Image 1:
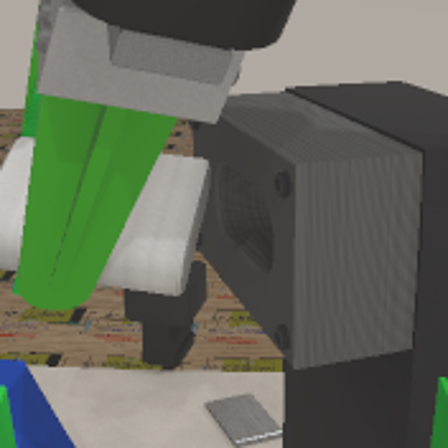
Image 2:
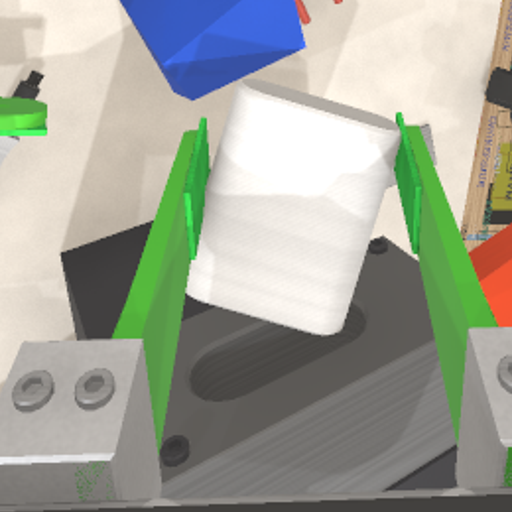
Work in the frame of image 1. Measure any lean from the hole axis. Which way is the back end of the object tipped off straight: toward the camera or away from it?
The back end is tipped away from the camera.
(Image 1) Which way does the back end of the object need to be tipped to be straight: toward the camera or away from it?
The back end needs to be tipped toward the camera.
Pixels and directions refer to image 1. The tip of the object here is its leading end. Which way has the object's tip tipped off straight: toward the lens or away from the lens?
Toward the lens, by 21°.
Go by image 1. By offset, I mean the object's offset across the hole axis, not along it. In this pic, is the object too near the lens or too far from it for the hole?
Too near
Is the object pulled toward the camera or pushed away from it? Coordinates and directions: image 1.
pulled
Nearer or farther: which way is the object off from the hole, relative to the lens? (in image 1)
Nearer
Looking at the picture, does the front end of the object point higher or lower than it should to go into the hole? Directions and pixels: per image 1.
lower
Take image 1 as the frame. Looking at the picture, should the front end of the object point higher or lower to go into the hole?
higher
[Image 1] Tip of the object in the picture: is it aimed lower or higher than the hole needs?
lower
